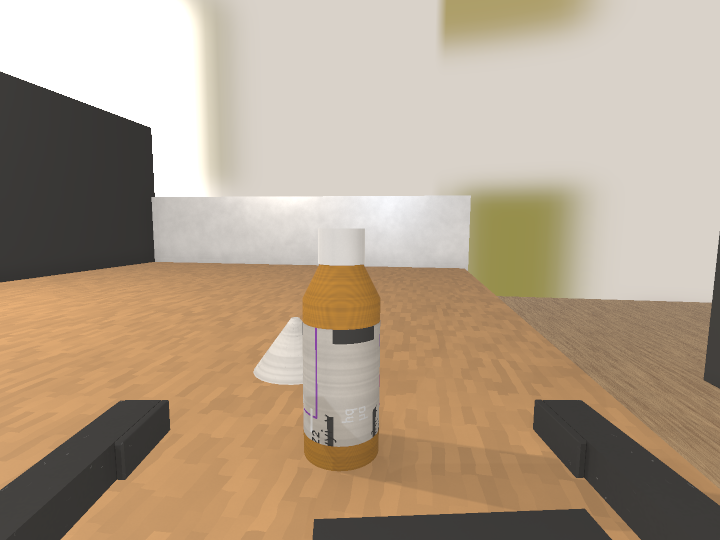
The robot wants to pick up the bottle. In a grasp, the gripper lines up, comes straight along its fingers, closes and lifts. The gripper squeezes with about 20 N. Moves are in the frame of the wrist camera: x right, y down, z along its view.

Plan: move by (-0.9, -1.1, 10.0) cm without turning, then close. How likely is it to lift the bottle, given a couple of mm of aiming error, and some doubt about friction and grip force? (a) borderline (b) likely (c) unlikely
c

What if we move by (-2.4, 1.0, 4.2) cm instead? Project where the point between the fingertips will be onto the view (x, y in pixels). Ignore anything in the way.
(295, 400)

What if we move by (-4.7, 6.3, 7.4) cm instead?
(260, 485)

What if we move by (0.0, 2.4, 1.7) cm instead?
(353, 464)

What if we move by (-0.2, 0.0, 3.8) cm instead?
(349, 379)

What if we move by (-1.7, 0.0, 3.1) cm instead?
(310, 384)

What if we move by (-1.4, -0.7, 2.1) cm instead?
(315, 373)

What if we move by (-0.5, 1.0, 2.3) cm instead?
(341, 419)

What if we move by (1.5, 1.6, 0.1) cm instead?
(401, 464)
